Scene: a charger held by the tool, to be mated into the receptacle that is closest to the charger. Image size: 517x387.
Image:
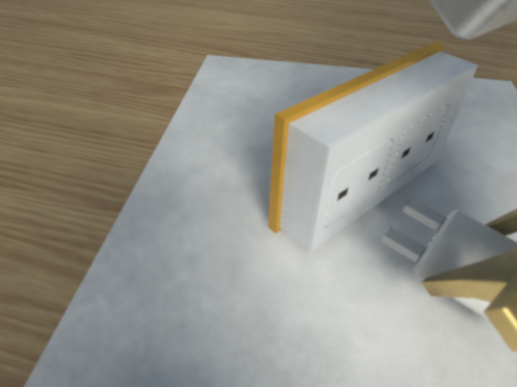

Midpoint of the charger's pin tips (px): [396, 218]
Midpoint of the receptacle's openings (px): [358, 183]
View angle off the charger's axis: 86°
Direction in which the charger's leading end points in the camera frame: [-0.78, -0.53, 0.33]
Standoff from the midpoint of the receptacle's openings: 23 mm
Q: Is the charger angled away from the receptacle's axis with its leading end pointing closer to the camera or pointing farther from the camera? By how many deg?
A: Closer, 12°
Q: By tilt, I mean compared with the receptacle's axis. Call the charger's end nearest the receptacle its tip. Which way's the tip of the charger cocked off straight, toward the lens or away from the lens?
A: Toward
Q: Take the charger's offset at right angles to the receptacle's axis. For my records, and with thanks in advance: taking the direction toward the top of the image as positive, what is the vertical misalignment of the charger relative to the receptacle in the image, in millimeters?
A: -4 mm
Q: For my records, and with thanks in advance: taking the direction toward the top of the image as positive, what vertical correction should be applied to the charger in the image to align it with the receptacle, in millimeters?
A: +4 mm
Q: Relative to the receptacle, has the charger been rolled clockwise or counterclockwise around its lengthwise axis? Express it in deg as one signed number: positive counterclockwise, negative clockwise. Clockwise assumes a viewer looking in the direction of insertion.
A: 0
